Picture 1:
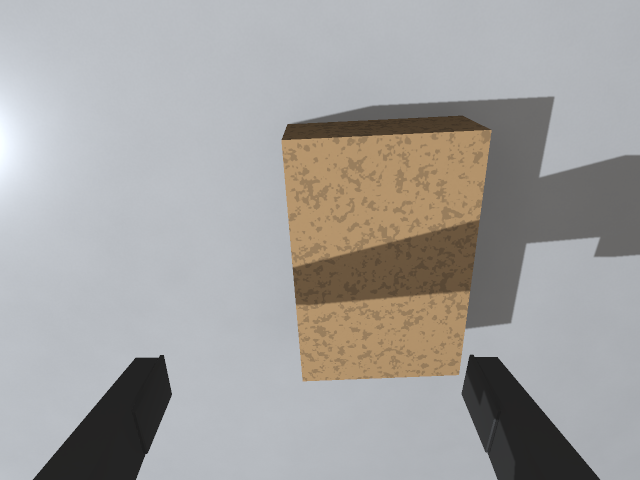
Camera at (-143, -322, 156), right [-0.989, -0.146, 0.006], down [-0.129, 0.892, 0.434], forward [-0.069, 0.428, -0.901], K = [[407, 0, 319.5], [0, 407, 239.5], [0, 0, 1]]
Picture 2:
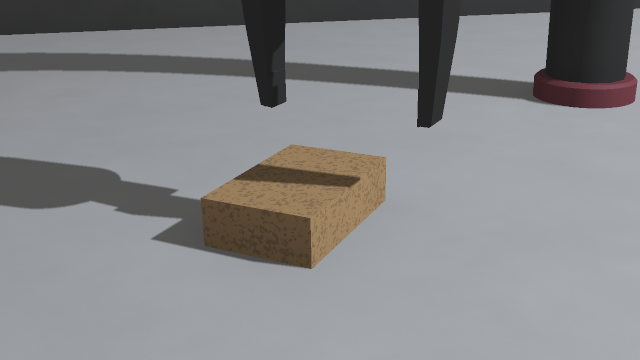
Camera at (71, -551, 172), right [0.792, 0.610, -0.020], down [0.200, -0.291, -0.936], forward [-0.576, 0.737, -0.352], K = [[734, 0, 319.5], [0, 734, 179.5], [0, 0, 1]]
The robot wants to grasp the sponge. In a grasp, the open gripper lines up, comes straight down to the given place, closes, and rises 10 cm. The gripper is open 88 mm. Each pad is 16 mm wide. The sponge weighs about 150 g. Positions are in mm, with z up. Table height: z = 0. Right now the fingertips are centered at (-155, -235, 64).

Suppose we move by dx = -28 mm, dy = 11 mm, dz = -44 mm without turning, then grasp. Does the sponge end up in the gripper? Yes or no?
Yes
